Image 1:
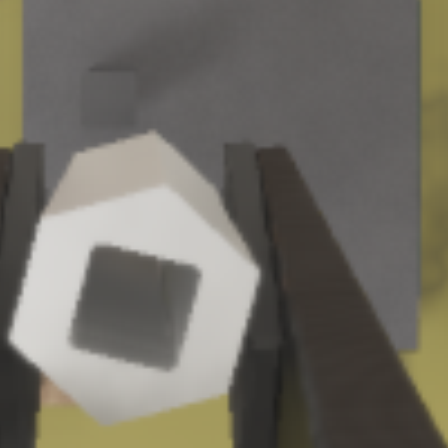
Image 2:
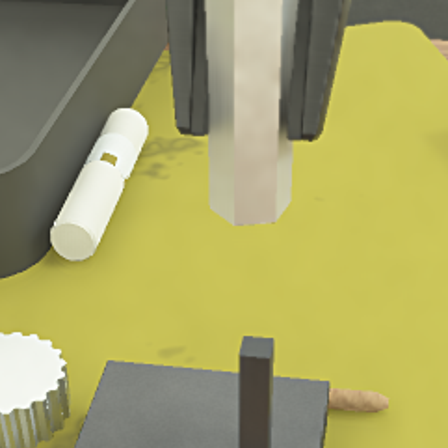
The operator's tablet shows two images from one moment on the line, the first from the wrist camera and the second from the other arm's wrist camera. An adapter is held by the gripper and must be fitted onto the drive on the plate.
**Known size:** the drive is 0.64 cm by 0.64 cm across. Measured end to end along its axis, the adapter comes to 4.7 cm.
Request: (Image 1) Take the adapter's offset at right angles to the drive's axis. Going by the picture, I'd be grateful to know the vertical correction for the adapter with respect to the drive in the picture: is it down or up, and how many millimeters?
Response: Up, 9.2 mm
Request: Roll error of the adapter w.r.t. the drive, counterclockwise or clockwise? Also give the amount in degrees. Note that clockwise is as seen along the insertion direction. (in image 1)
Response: 14.1° clockwise
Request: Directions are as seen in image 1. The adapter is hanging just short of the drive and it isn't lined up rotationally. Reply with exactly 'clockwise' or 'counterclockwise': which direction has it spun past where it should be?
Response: clockwise
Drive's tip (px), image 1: (109, 100)
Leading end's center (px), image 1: (135, 209)
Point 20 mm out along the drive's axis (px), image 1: (105, 109)
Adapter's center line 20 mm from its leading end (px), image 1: (135, 241)
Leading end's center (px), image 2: (250, 206)
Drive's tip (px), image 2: (256, 346)
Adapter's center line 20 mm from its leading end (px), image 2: (251, 106)
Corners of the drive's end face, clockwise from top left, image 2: (243, 335), (274, 338), (270, 358), (238, 355)
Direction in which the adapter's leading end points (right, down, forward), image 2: [0.06, 0.72, 0.69]
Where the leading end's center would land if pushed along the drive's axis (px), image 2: (249, 317)
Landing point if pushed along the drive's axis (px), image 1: (135, 181)
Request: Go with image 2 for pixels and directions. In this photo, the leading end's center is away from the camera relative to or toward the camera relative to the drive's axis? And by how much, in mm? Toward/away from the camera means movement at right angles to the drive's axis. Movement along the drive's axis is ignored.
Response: 9.5 mm away
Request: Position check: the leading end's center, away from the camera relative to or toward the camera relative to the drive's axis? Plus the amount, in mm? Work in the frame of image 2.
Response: 9.5 mm away
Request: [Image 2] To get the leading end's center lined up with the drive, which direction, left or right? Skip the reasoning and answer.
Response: Right
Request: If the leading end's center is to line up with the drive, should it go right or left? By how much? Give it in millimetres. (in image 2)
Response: 1.6 mm right
